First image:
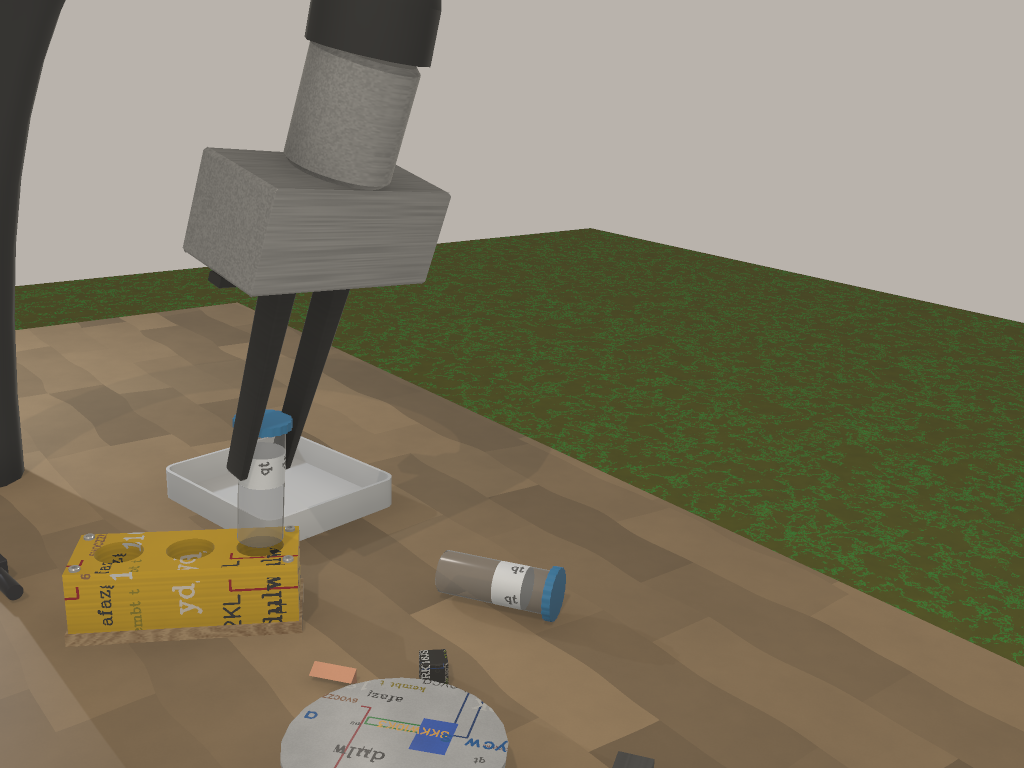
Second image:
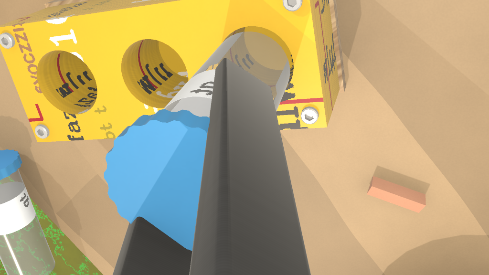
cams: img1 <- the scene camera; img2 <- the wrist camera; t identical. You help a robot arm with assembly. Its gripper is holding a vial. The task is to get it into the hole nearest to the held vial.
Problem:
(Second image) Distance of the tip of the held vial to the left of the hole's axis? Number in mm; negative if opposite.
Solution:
-0.2

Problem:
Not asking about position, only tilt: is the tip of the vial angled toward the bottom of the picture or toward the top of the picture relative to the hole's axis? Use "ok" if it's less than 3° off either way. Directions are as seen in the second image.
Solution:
ok

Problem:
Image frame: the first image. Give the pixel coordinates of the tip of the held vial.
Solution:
(260, 538)

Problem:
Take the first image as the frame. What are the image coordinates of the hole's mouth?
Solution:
(260, 545)

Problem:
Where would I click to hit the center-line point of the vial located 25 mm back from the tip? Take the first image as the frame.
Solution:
(261, 500)

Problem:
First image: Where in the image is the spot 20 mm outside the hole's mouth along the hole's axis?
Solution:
(259, 515)

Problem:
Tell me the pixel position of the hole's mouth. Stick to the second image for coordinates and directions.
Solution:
(254, 64)

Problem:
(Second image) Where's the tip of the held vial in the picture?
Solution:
(251, 68)

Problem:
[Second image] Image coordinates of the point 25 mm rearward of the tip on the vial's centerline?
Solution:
(234, 96)

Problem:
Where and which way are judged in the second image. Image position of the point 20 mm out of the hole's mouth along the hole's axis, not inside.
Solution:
(238, 85)

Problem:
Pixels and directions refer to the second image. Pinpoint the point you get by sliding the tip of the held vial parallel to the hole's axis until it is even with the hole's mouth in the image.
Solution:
(255, 64)

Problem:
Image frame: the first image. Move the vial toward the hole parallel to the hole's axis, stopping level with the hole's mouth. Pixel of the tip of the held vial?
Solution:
(260, 545)

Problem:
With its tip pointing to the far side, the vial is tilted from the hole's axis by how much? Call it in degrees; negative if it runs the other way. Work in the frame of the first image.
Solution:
1
